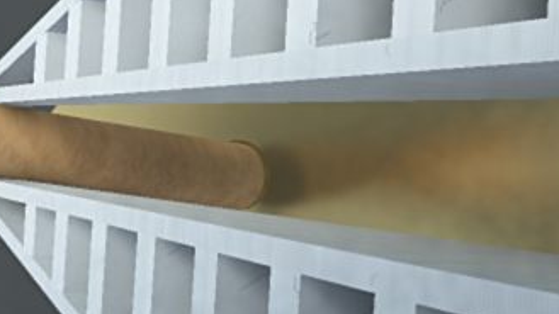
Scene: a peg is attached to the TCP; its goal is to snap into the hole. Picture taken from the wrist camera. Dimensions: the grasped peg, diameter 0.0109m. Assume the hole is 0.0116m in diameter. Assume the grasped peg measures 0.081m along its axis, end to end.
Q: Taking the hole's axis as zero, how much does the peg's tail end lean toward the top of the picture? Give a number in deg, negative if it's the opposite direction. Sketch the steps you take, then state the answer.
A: Tip at (234, 177)
30 mm back along its center line: (64, 151)
If it were straight, that would be at (74, 169)
The difference has a component of 17.5 px toward the top of the picture
At about 6.71 px/mm, that's 17.5 / 6.71 = 2.6 mm
Its tail end leans asin(2.6 / 30) = 5° that way, so its tip points toward the bottom of the picture
Final answer: 5

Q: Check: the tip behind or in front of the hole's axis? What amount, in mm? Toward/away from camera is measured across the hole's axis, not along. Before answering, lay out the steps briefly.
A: Tip at (234, 177), hole at (236, 174)
Gap along the axis ≈ 3.7 mm
Pushed straight in, it lands at (252, 178)
Its miss has a component of 16.1 px toward the viewer
Scale that way ≈ 5.59 px/mm
Offset = 16.1 / 5.59 = 2.9 mm
Final answer: 2.9 mm in front

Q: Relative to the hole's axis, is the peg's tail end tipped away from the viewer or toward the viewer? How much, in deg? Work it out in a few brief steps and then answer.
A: If it were straight, the peg would be seen about 41° from end-on
It's seen about 47° from end-on
Its tail end leans 47 - 41 = 6° away from the viewer, so its tip points toward the viewer
Final answer: 6° away

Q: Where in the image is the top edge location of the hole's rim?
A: (237, 140)
